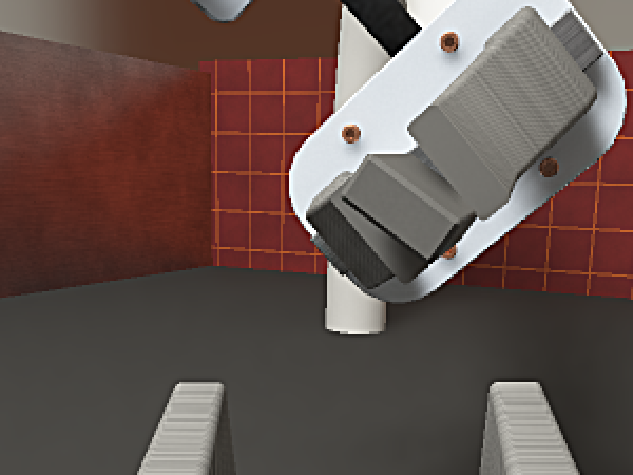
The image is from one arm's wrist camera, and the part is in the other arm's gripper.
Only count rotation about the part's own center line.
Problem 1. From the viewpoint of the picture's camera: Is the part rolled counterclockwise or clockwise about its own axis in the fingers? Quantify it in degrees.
Counterclockwise, 14°

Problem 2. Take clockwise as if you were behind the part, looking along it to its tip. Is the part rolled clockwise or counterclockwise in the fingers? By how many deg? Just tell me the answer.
Clockwise, 14°

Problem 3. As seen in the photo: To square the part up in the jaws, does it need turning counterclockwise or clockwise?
Clockwise

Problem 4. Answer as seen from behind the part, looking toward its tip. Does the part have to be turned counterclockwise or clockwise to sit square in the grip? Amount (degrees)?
Counterclockwise, 14°
